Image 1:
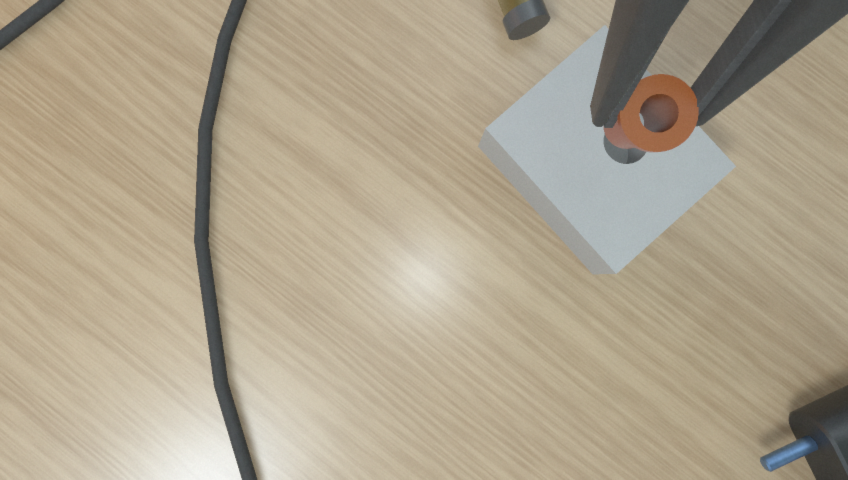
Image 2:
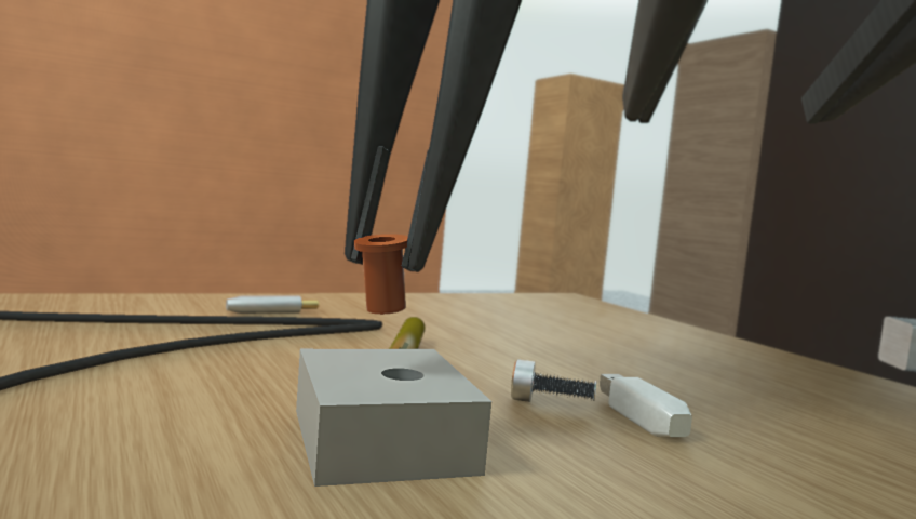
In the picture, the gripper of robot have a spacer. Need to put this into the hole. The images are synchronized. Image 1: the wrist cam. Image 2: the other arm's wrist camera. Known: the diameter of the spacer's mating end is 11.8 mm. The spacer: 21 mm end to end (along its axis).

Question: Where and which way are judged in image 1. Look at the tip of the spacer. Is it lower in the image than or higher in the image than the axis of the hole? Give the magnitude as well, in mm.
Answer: lower, 0.6 mm
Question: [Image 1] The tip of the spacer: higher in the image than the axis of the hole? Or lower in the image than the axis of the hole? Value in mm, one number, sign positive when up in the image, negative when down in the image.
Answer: -0.6
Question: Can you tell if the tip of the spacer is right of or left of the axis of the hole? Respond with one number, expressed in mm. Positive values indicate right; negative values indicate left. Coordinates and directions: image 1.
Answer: -6.8
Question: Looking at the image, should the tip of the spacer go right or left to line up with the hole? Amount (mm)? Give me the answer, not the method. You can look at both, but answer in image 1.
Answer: right, 6.8 mm
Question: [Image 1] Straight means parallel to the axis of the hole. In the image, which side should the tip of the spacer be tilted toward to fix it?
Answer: Left
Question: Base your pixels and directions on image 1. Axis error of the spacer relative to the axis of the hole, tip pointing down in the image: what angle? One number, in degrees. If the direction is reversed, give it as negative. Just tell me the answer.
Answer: -10
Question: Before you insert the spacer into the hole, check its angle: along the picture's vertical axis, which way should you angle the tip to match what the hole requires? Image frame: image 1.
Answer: Down
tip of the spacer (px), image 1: (627, 124)
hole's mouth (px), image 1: (626, 141)
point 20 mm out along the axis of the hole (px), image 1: (656, 121)
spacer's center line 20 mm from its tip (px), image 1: (657, 113)
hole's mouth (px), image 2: (402, 374)
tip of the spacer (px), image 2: (386, 308)
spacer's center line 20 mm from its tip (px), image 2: (382, 242)
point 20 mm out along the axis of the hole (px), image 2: (408, 308)
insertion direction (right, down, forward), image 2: [-0.09, 0.99, 0.10]
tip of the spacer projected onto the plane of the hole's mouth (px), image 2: (381, 370)
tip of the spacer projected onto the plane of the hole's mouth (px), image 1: (602, 143)
